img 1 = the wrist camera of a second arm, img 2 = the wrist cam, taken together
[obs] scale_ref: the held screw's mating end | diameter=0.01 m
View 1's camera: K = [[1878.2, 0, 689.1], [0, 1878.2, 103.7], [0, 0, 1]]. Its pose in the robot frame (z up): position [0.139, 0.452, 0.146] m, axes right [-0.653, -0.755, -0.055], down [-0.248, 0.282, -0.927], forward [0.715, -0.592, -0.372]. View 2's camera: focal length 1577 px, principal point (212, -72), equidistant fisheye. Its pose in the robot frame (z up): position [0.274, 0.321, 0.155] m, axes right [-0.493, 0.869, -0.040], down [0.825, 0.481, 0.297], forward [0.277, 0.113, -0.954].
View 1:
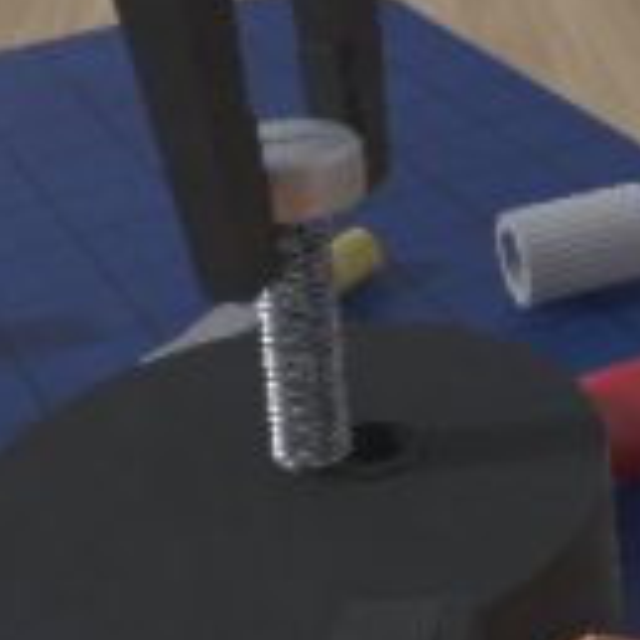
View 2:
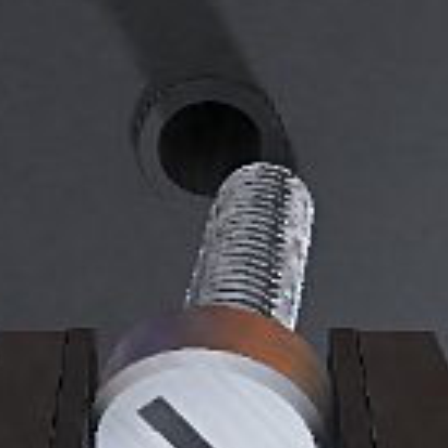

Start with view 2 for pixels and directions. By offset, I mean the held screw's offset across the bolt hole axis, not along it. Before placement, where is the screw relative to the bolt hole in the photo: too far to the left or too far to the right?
It's too far to the right.

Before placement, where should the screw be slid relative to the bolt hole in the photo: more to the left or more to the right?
It should be slid more to the left.

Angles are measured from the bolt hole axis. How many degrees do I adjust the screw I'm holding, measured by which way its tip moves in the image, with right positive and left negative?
-5°

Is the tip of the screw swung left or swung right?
It's swung right.

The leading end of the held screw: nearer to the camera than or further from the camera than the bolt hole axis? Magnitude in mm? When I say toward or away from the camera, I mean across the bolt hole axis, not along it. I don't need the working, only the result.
5.6 mm further
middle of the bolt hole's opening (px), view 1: (372, 441)
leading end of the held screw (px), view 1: (312, 453)
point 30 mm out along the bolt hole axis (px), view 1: (344, 238)
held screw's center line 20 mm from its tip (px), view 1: (300, 312)
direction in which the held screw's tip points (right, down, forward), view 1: [0.02, 0.96, 0.29]
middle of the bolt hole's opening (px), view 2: (210, 149)
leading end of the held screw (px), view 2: (264, 204)
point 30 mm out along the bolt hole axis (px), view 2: (195, 304)
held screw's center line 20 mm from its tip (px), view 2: (241, 305)
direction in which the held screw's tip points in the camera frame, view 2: [0.13, -0.29, 0.95]
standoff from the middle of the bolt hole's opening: 0.6 mm
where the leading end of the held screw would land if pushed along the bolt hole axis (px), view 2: (264, 202)
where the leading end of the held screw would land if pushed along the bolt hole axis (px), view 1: (313, 457)

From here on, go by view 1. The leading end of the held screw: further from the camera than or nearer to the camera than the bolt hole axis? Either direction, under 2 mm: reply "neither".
neither

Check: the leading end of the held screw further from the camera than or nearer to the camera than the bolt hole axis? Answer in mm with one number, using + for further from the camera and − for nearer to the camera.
-1.3
